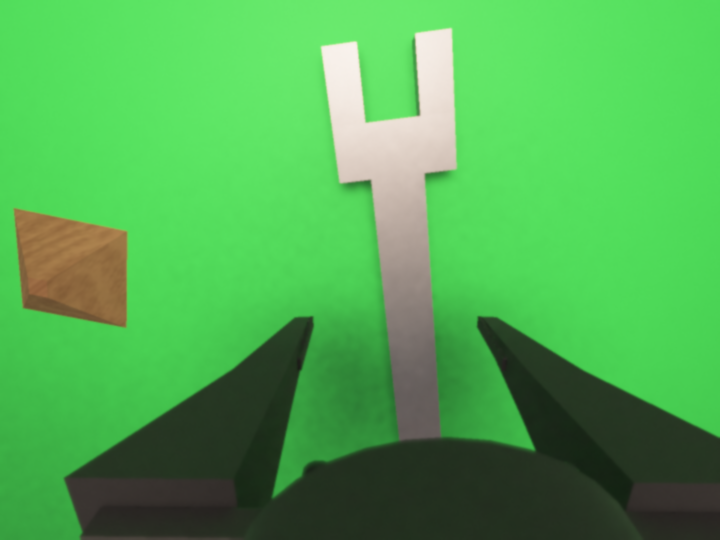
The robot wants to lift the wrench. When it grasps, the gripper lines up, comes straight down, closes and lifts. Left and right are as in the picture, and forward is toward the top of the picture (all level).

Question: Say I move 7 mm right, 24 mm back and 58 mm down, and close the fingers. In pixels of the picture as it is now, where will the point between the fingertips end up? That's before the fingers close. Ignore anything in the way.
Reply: [400, 311]

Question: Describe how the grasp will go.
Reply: It's held firmly, and lifts cleanly.
